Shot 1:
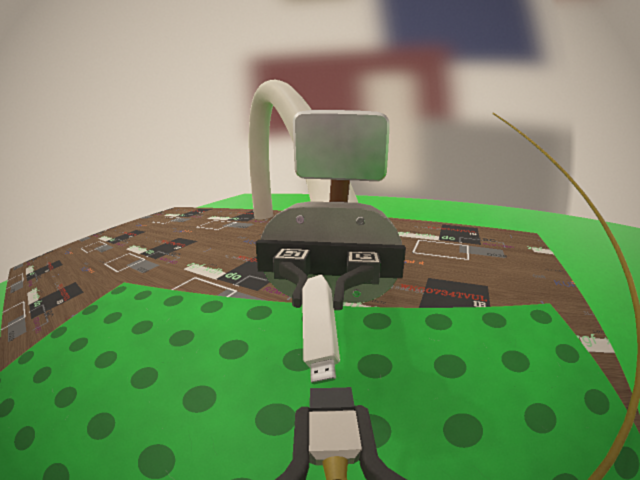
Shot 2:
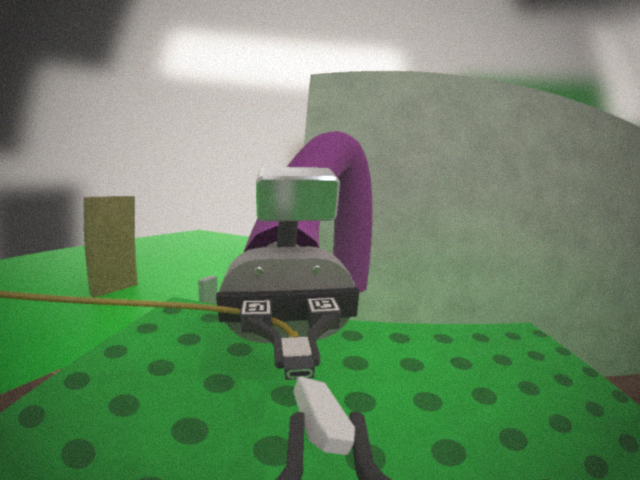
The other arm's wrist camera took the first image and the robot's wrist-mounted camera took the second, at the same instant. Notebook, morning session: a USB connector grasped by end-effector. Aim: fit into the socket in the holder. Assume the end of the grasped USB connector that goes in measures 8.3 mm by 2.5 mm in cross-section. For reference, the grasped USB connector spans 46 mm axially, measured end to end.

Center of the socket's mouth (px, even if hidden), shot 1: [330, 394]
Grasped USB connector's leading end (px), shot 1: [323, 381]
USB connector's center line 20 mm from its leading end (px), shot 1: [319, 331]
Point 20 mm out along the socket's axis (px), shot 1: [327, 355]
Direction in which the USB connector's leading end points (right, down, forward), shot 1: [0.04, 0.60, -0.80]
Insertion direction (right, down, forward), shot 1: [0.00, 0.26, -0.97]
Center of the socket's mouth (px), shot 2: [299, 373]
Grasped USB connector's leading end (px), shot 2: [306, 380]
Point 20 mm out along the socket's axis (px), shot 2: [306, 409]
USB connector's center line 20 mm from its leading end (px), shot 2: [316, 402]
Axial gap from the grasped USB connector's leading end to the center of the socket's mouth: 5.5 mm
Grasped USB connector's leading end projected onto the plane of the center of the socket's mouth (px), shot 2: [304, 372]
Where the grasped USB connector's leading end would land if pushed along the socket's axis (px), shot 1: [324, 393]

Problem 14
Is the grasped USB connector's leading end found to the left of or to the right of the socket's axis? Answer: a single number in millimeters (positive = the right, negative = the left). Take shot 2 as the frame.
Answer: 2.0

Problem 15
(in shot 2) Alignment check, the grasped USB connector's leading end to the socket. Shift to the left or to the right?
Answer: Left

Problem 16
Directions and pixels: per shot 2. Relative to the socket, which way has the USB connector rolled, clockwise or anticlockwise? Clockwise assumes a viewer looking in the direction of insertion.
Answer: Clockwise

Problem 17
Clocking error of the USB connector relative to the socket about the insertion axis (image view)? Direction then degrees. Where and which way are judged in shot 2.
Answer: CW 22 deg

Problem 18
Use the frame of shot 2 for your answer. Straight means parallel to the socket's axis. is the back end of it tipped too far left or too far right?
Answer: right

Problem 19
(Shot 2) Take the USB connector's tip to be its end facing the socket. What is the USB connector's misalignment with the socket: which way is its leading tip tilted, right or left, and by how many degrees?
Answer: Left, 5 degrees

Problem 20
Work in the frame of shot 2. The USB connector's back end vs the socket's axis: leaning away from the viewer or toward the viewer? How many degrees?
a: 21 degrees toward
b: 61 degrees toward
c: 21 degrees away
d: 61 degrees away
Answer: a

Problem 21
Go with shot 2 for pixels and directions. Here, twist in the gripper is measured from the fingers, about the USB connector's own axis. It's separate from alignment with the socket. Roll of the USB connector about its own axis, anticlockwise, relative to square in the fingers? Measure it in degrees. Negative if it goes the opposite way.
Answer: -19

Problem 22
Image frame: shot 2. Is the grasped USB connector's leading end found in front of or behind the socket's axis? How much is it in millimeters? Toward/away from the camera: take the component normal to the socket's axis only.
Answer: 0.5 mm in front
